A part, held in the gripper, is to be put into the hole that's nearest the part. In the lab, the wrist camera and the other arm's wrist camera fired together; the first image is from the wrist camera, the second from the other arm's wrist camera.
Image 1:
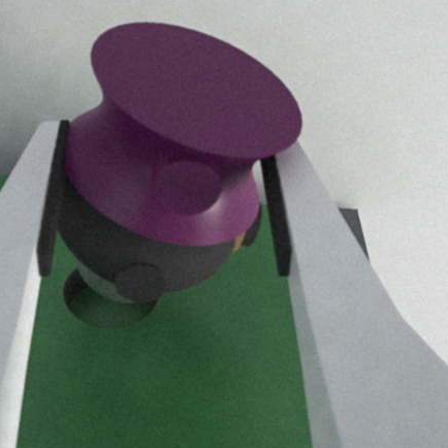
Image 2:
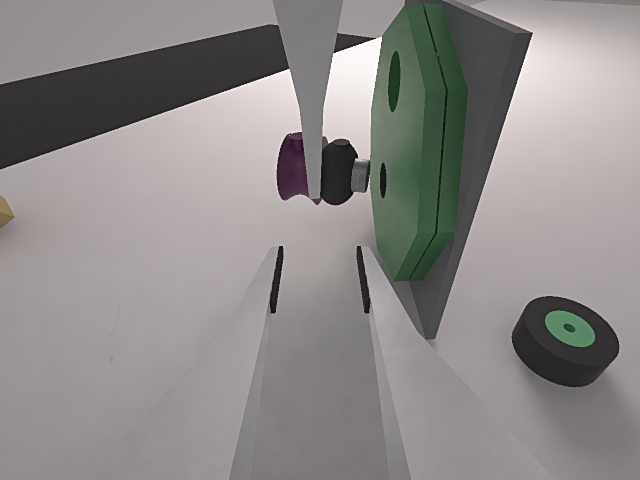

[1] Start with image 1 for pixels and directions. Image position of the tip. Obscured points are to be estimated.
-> (119, 268)
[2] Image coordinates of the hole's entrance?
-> (111, 290)
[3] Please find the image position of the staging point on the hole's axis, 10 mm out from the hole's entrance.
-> (111, 258)
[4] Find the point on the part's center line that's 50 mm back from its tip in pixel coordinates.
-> (198, 84)
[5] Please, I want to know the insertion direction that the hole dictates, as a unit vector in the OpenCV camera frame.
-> [-0.04, 0.83, 0.55]
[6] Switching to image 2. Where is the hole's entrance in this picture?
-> (382, 180)
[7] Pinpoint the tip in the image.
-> (367, 176)
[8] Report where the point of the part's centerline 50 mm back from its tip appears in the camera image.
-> (289, 167)
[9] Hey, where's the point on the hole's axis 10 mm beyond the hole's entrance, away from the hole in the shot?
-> (366, 181)
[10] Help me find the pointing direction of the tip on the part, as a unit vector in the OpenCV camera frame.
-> [0.96, 0.15, -0.22]
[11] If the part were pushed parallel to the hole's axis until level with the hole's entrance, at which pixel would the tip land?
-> (382, 176)
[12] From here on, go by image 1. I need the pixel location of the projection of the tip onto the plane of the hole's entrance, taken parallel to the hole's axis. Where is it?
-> (118, 297)
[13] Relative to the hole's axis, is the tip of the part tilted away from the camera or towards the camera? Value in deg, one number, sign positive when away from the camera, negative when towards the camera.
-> +0.8
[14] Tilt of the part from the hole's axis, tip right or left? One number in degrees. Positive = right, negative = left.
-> -16.5
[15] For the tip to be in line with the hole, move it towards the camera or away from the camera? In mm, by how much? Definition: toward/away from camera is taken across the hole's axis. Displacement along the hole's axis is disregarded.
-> away, 2 mm
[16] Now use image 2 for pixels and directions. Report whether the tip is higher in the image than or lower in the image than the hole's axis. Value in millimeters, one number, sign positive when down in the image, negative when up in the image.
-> -3
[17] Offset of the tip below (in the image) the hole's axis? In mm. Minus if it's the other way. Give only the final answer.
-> -3
